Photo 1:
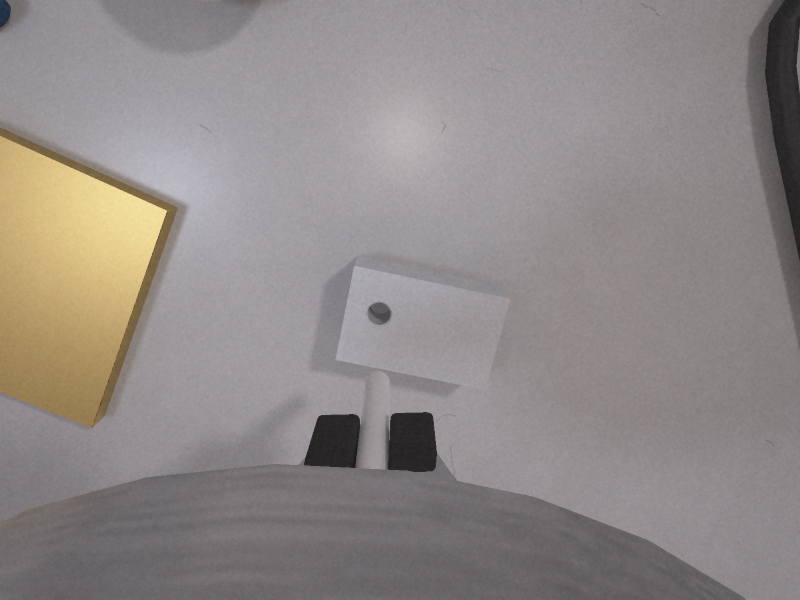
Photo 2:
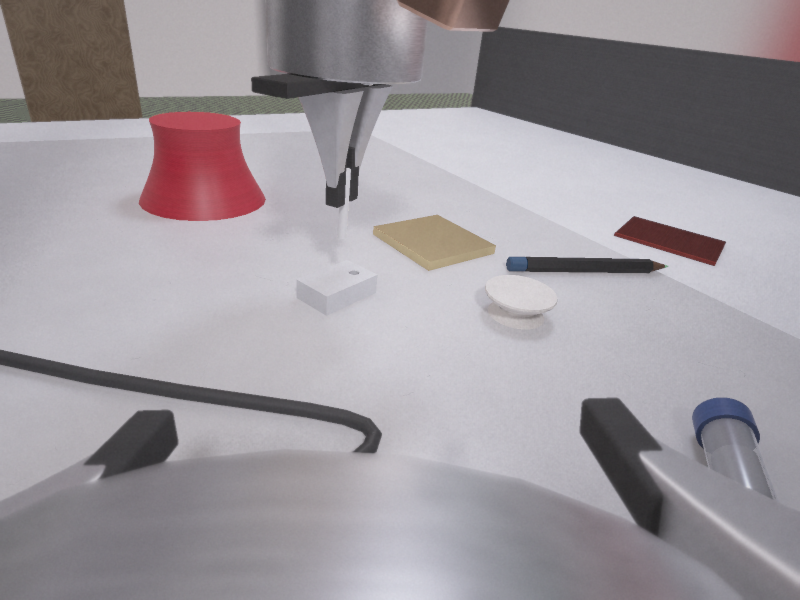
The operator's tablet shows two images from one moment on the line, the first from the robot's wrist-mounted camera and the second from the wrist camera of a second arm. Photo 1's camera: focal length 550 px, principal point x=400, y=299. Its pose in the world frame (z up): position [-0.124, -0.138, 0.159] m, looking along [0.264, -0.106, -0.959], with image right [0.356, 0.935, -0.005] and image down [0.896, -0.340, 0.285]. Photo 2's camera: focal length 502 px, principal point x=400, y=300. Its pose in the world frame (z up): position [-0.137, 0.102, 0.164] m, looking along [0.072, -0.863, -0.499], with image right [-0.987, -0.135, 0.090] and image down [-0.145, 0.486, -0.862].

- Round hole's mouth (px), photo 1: x=378, y=314
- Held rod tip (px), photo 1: x=377, y=381
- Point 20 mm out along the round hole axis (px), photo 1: x=374, y=342
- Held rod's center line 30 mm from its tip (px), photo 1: x=373, y=451
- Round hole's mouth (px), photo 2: x=354, y=272
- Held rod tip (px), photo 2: x=341, y=237
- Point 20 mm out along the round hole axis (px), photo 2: x=355, y=241
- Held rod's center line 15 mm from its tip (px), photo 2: x=343, y=212
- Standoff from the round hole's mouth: 20.0 mm
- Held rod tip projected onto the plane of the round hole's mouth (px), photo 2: x=340, y=268
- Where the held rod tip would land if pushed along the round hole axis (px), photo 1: x=380, y=348
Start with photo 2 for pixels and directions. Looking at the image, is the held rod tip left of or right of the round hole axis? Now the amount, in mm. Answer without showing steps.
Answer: Left, 8.0 mm
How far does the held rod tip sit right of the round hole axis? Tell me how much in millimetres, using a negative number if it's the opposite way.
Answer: -8.0
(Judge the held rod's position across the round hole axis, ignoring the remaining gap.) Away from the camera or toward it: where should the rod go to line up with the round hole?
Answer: Toward it
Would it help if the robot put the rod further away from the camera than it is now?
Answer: No
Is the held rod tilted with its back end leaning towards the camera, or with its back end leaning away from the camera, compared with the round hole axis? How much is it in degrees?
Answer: Towards, 2°
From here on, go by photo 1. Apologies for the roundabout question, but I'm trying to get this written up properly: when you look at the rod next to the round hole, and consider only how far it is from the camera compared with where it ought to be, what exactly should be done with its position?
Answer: Move it closer to the camera
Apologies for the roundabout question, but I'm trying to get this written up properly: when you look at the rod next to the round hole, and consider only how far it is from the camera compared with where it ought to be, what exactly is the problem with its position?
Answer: It's too far from the camera
